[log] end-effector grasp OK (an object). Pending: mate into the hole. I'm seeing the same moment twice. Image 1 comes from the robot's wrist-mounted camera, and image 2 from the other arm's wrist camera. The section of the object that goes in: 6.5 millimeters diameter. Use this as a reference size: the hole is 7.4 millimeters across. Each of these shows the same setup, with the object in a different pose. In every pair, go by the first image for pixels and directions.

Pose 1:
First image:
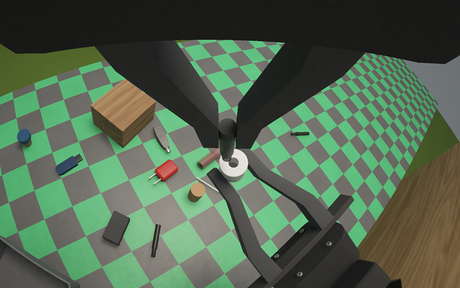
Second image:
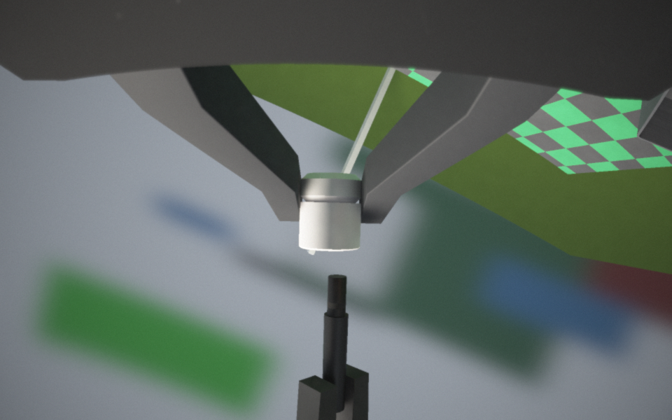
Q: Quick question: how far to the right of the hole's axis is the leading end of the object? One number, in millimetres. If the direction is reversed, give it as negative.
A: -5

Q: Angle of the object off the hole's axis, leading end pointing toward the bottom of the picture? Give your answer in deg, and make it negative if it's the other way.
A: 0

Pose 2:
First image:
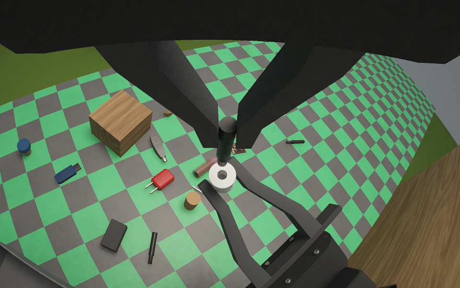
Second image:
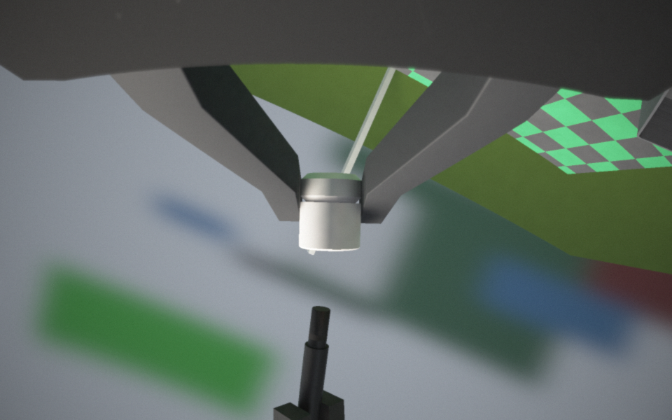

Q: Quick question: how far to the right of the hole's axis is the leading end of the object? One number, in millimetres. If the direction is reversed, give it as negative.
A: 0

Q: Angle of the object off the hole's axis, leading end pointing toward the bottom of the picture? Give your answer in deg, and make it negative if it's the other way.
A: +4

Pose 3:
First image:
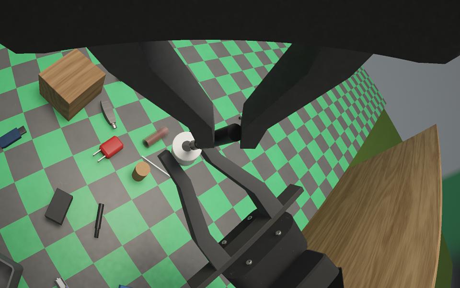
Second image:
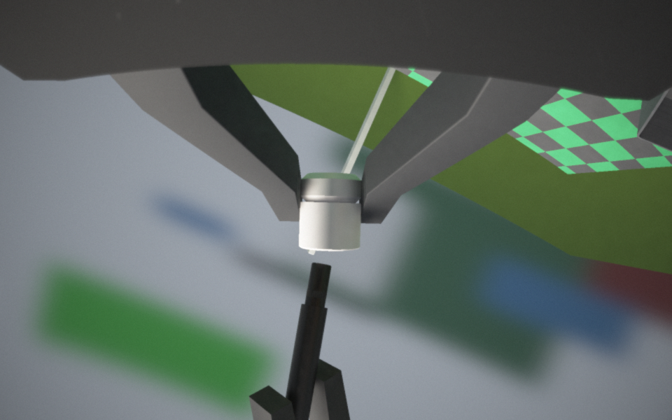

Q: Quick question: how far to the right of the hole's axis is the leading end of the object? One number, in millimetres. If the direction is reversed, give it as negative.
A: +4

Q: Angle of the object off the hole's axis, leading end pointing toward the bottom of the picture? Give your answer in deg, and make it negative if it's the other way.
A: -5
